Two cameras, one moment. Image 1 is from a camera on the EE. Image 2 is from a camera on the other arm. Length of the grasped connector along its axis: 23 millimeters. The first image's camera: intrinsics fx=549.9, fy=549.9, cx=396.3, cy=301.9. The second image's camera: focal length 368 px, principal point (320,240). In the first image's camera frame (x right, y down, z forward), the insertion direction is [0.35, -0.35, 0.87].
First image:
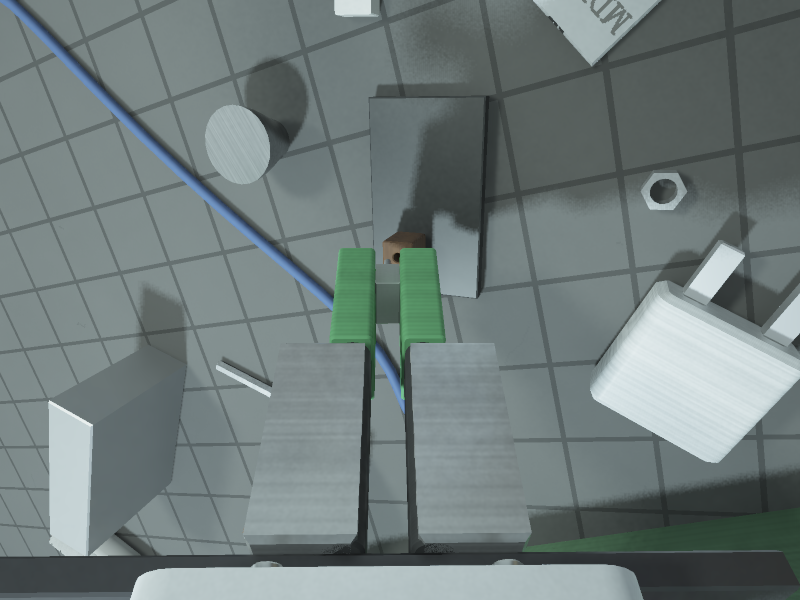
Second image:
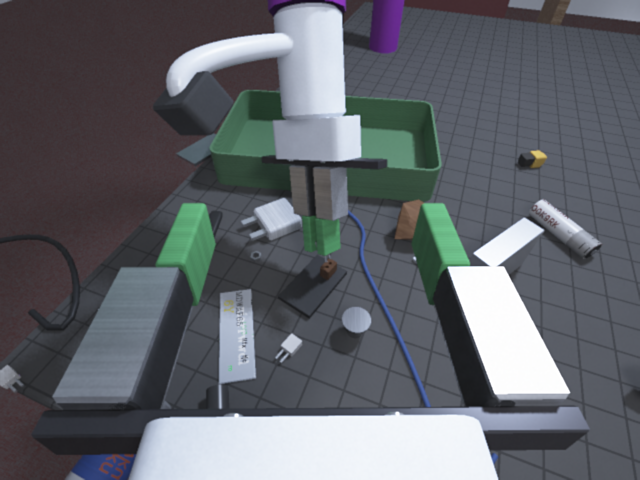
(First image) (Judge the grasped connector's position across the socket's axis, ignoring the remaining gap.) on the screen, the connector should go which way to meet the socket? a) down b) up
a
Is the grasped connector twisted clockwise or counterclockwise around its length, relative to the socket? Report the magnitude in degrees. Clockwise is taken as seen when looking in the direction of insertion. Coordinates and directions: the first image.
clockwise, 2°
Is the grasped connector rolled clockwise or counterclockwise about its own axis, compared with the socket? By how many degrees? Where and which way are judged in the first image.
clockwise, 2°
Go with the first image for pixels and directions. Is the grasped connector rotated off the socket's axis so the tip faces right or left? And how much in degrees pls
left, 21°
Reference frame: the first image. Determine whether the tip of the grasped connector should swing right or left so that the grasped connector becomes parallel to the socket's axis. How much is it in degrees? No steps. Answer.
right, 21°
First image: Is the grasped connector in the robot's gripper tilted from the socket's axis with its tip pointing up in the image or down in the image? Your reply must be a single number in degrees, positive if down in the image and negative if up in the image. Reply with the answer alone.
-2
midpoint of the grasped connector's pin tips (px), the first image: (387,270)
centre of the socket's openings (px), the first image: (397,265)
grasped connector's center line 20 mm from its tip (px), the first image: (387,298)
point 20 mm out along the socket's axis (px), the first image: (371,287)
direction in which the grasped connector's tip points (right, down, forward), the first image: [-0.02, -0.40, 0.91]
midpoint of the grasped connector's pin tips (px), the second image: (328,259)
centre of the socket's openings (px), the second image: (328,264)
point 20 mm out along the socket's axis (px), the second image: (329,250)
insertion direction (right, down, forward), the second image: [-0.01, 0.67, 0.74]
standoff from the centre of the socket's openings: 8 mm
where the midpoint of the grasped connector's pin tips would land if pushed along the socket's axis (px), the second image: (327,265)
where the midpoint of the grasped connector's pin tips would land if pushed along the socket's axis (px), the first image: (397,262)
